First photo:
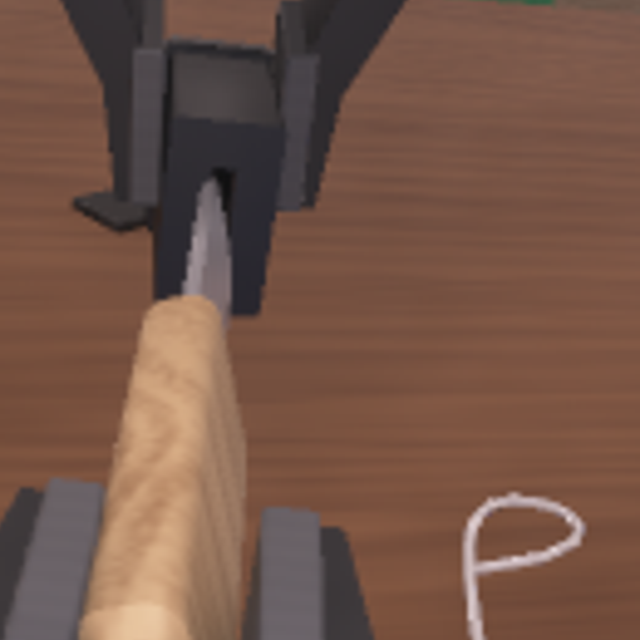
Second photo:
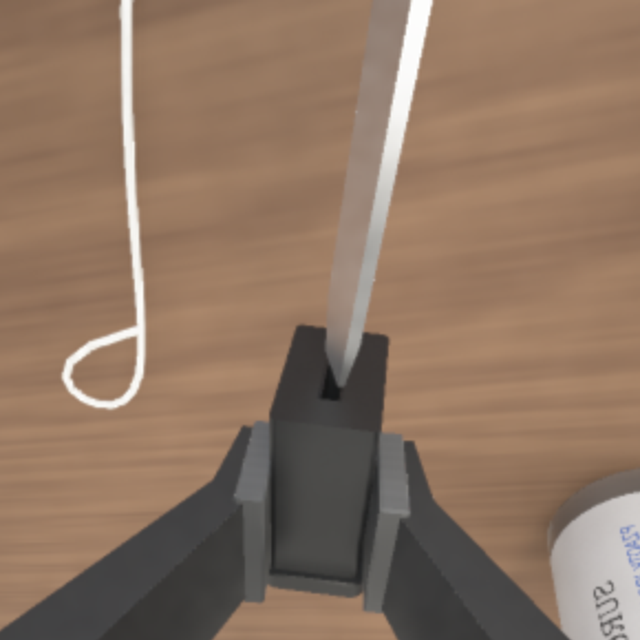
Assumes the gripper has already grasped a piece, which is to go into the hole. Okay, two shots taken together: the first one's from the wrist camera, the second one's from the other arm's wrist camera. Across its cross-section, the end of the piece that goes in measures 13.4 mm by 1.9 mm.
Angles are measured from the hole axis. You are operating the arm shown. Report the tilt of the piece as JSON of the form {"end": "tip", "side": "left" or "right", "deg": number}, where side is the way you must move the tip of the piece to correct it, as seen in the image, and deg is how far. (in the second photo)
{"end": "tip", "side": "right", "deg": 5}

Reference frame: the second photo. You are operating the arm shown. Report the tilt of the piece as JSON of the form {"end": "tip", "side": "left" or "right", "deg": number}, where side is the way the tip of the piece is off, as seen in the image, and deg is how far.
{"end": "tip", "side": "left", "deg": 5}

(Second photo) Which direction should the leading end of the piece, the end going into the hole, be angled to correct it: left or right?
right

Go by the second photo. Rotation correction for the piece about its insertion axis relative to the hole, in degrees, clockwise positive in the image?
+18

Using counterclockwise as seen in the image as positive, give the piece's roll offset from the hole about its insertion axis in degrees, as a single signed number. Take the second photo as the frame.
18

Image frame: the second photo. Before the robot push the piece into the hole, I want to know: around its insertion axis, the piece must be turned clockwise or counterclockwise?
Clockwise

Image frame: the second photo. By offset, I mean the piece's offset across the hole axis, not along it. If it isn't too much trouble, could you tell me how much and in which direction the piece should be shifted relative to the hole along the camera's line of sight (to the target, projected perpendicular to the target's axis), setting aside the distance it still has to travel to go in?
2 mm away from the camera

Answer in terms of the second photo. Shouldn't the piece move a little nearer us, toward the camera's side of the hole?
No
